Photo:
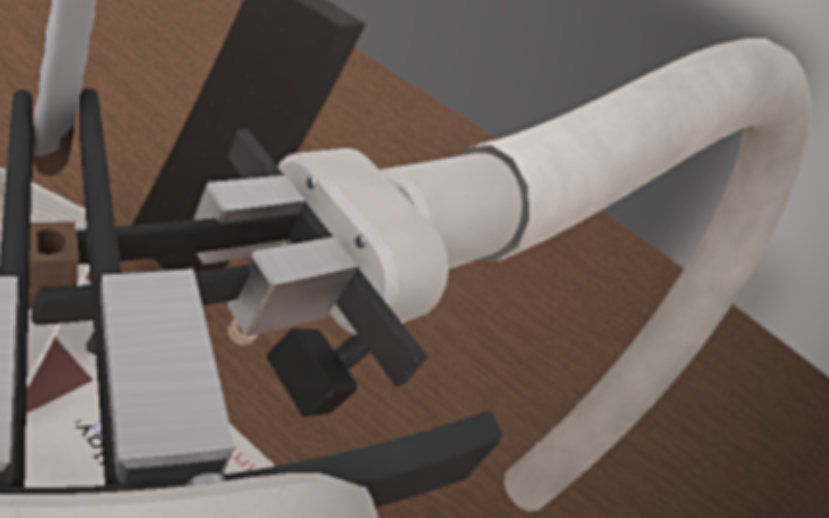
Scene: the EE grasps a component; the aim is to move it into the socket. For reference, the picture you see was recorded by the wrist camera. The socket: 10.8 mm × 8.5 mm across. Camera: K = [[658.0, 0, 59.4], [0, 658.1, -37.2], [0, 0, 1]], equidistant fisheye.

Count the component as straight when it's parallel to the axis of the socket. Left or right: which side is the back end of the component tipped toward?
Right

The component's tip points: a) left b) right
a

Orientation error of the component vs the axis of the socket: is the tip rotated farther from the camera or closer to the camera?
Closer

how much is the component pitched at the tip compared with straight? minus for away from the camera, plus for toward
+3°

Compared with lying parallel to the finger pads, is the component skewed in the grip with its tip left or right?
Left

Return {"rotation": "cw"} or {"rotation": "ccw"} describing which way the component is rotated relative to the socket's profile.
{"rotation": "cw"}

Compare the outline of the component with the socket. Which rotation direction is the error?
Clockwise
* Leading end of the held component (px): (47,168)
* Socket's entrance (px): (48,240)
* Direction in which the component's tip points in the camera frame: [-0.14, 0.94, 0.30]
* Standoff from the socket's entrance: 0.0274 m
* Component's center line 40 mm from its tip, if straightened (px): (48,36)
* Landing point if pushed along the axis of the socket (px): (47,240)
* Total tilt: 8°
